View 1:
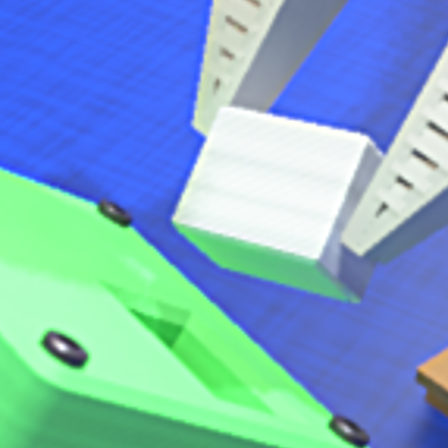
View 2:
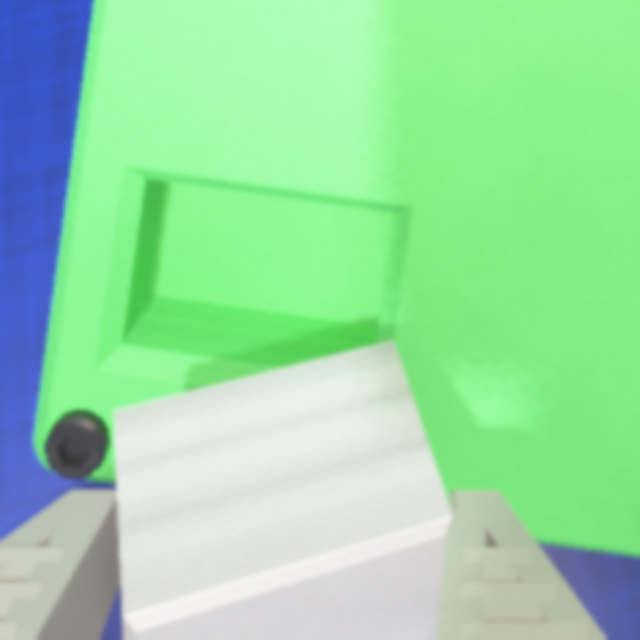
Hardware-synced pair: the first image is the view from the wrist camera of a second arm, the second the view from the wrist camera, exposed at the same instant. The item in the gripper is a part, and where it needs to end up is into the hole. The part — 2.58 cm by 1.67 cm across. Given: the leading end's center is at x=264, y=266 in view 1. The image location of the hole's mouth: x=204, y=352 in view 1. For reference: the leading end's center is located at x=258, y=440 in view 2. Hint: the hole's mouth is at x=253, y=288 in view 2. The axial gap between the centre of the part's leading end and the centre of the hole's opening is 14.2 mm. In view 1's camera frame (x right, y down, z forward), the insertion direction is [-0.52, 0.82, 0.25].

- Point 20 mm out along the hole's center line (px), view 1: x=277, y=238
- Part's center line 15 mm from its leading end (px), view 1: x=302, y=175
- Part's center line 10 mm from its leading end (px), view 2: x=275, y=535
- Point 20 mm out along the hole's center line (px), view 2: x=205, y=407
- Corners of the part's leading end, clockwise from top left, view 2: x=122, y=408, x=383, y=343, x=380, y=468, x=128, y=541
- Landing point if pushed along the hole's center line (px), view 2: x=286, y=352
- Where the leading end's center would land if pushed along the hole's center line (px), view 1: x=213, y=344
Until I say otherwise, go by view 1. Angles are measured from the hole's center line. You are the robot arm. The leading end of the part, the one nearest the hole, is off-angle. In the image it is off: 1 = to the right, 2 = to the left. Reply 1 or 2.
1
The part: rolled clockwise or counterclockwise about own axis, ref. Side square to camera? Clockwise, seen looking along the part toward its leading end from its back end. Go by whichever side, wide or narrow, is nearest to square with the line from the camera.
Clockwise
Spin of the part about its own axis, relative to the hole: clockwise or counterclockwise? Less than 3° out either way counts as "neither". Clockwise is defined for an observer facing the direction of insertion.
Counterclockwise
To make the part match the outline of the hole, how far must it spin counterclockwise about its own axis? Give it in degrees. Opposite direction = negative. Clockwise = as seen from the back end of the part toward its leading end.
-8.0
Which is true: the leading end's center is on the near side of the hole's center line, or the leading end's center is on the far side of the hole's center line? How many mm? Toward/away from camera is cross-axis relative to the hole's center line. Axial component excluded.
8 mm to the far side
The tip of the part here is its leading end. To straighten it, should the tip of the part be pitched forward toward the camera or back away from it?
The tip should be pitched back away from the camera.
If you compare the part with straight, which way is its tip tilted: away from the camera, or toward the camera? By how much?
Toward the camera, 22.7 degrees
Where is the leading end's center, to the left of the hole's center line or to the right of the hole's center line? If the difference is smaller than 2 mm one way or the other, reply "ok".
ok
